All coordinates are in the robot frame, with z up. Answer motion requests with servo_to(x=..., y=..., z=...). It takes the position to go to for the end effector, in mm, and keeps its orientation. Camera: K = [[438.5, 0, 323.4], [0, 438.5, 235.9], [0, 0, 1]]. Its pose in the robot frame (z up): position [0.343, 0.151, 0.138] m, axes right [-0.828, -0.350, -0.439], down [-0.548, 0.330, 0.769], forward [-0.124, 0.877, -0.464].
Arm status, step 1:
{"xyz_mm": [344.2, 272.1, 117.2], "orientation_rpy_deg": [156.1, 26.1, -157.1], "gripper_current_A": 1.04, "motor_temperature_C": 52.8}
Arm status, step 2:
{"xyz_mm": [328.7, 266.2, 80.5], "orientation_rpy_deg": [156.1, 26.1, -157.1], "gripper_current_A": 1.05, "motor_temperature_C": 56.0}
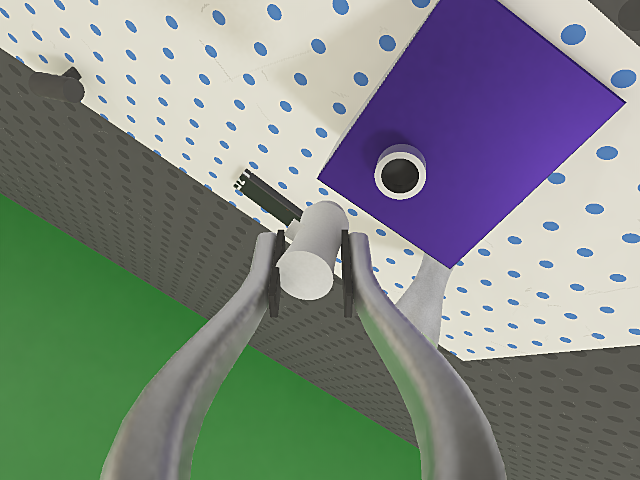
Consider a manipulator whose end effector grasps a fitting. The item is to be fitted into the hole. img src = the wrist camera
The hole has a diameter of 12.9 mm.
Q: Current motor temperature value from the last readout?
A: 56.0 C

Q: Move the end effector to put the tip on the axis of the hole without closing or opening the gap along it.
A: servo_to(x=314.8, y=251.2, z=71.6)

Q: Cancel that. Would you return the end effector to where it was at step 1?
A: servo_to(x=344.2, y=272.1, z=117.2)
